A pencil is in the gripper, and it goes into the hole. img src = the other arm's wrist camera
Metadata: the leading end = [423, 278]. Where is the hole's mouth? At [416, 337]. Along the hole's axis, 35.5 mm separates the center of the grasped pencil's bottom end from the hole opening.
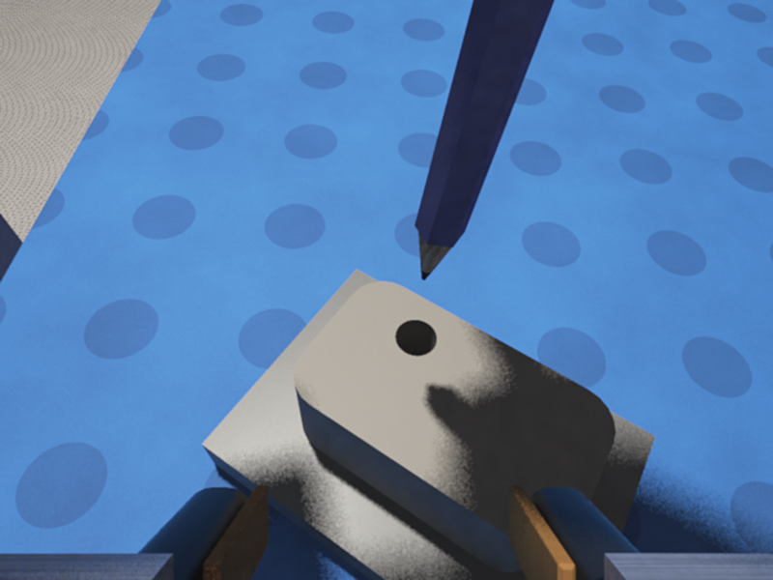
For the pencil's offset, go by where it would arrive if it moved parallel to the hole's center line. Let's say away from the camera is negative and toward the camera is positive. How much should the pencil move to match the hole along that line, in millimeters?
-6.8 mm

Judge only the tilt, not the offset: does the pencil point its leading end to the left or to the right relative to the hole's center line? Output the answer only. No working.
left

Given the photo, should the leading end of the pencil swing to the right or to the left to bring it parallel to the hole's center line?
right

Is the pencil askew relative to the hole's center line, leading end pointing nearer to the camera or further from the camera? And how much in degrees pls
further, 1.0°

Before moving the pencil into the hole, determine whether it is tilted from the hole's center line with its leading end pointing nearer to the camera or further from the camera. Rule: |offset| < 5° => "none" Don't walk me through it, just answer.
none

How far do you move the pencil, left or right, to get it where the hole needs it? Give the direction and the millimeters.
1.0 mm right

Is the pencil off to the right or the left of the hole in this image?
The left
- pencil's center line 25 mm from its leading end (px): [450, 196]
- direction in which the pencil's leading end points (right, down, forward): [-0.13, 0.55, 0.83]
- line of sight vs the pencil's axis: 36.5°
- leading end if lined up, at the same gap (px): [433, 255]
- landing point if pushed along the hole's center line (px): [408, 358]
